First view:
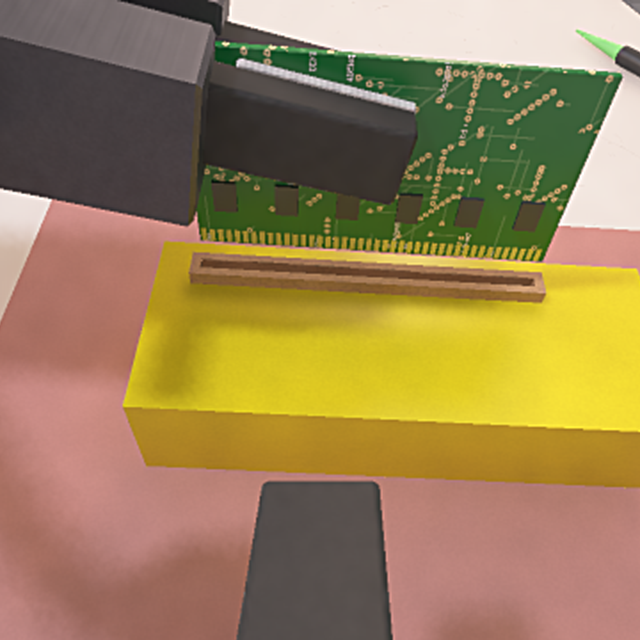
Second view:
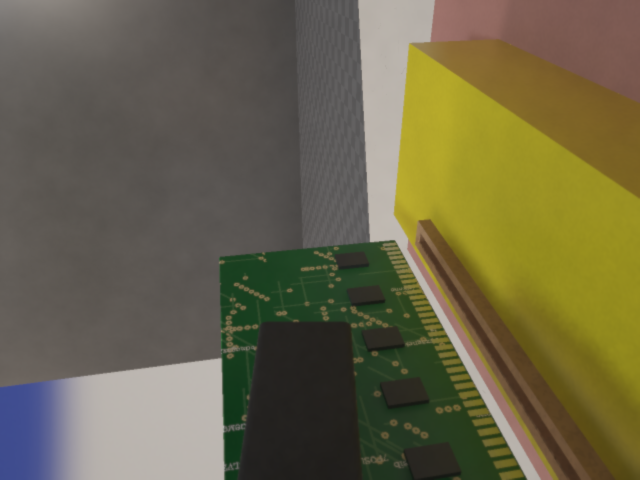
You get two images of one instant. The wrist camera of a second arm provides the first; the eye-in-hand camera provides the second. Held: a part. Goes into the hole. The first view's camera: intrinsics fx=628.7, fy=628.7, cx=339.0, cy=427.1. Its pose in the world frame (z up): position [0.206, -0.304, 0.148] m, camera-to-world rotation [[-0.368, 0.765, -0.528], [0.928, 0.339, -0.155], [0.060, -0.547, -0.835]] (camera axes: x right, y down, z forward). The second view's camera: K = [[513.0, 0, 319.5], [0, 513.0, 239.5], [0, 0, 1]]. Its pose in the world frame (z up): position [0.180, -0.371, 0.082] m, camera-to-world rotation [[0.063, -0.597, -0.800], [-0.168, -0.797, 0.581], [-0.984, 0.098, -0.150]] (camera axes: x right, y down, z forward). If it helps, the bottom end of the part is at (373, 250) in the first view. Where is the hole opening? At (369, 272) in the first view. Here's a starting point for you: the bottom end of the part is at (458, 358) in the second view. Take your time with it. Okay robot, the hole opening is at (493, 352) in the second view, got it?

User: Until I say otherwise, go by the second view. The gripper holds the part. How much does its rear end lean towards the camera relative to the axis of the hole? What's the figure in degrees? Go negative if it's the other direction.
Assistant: 0

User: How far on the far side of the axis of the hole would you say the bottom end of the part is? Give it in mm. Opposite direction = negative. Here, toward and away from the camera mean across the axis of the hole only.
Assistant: 0.6
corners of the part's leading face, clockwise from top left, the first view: (209, 237), (533, 257), (534, 262), (208, 241)
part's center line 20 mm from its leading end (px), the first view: (383, 179)
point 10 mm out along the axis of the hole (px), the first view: (373, 241)
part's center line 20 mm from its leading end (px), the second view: (360, 371)
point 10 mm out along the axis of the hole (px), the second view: (445, 359)
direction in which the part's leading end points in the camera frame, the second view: [0.98, -0.09, 0.15]
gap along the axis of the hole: 7.0 mm
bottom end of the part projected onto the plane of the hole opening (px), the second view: (492, 353)
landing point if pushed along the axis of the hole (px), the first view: (370, 271)

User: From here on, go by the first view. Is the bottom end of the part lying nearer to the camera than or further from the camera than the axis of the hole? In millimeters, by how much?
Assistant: 0.5 mm further
